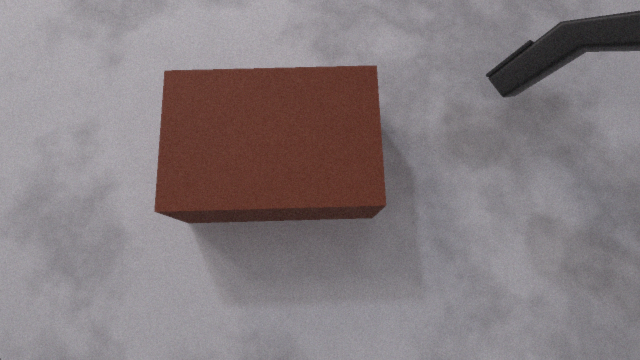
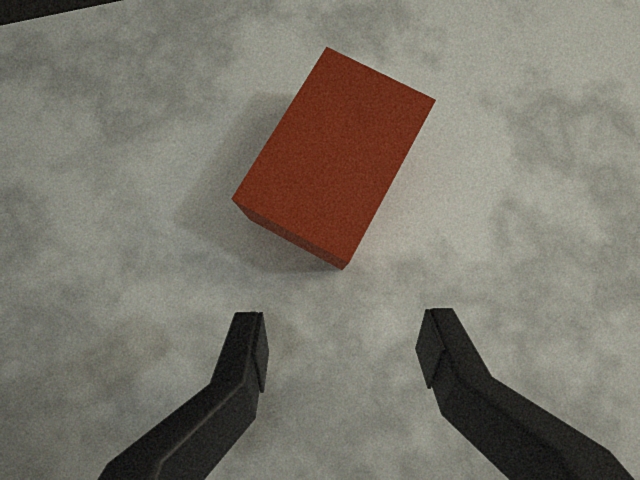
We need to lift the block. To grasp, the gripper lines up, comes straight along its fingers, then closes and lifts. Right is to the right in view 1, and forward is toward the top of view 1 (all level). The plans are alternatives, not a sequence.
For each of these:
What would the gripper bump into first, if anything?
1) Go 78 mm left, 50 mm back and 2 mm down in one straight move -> Nothing
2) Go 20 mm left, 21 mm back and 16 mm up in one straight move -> Nothing
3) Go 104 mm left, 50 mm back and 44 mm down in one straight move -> The block
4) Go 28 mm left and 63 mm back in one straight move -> Nothing
